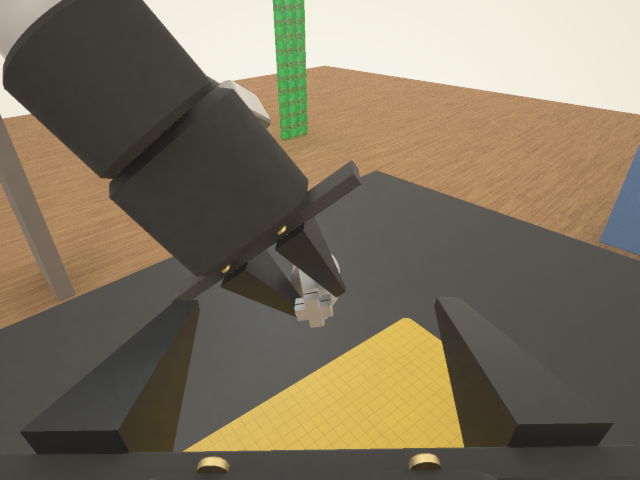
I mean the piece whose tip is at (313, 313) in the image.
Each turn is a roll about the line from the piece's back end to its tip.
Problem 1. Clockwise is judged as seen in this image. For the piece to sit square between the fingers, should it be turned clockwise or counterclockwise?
counterclockwise
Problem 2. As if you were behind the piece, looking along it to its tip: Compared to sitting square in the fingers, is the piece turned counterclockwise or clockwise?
counterclockwise
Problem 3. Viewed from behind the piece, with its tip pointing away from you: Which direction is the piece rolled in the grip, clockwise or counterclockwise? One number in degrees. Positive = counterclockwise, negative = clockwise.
+26
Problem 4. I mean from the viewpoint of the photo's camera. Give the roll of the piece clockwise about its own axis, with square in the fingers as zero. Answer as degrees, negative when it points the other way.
+26
